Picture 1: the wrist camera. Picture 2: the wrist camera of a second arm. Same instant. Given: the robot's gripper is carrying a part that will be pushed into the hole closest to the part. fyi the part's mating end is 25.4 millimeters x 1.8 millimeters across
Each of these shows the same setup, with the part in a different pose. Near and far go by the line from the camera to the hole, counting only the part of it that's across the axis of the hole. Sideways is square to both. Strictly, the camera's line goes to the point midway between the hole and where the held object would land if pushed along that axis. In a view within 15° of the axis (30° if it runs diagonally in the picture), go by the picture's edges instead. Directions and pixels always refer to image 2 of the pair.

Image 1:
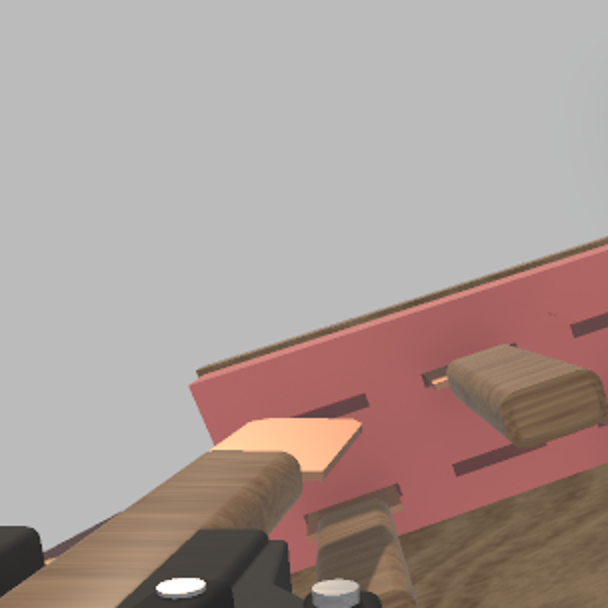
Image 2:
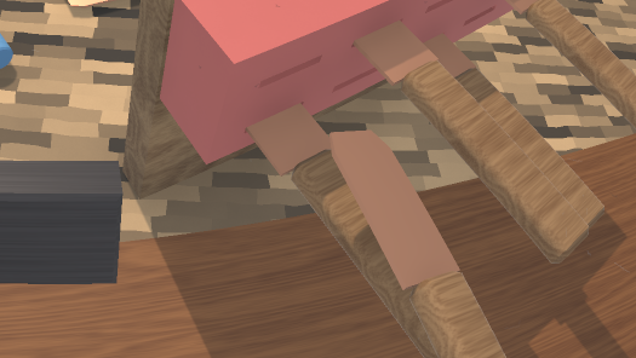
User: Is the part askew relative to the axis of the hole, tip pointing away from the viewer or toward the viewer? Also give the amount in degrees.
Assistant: 7° away
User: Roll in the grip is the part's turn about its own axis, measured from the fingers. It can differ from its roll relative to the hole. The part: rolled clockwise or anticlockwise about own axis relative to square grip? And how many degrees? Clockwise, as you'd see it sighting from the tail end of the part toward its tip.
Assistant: 0°
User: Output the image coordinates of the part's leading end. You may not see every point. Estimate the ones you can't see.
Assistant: [350, 132]
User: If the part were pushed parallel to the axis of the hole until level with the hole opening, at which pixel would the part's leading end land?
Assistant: [293, 65]

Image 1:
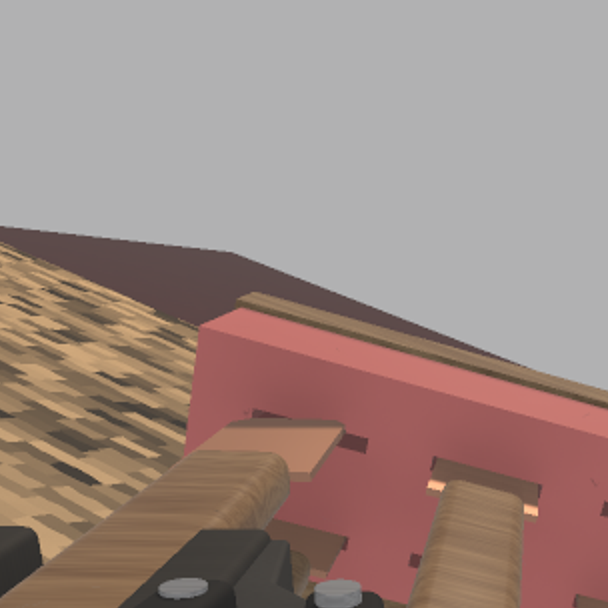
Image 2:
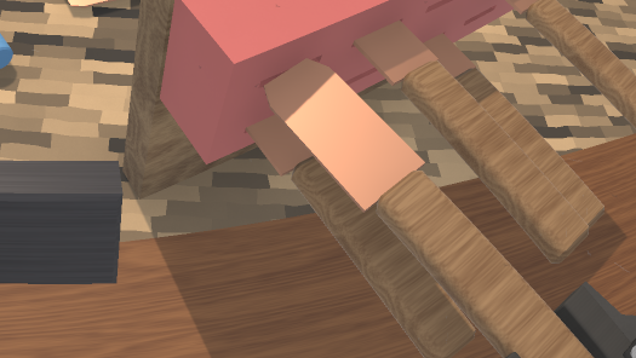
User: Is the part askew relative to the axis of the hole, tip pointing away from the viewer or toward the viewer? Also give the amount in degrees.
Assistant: 1° away
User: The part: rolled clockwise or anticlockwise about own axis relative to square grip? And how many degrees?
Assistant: 1° clockwise
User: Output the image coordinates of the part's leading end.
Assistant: [285, 72]
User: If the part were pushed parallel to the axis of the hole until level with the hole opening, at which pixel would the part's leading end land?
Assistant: [284, 71]

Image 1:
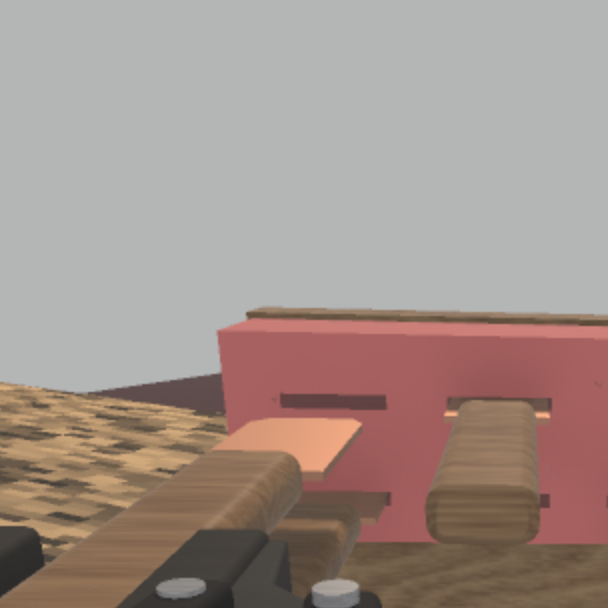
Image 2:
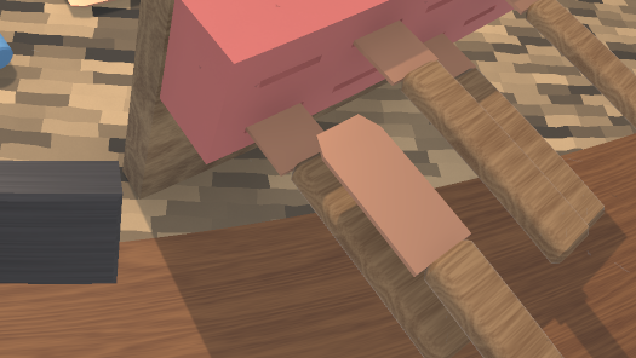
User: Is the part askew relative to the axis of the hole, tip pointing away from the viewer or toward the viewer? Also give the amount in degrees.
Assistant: 0°
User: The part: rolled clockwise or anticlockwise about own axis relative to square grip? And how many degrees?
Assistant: 0°
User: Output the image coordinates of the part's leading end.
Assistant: [337, 125]
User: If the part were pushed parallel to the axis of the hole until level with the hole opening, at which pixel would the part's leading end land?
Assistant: [291, 71]
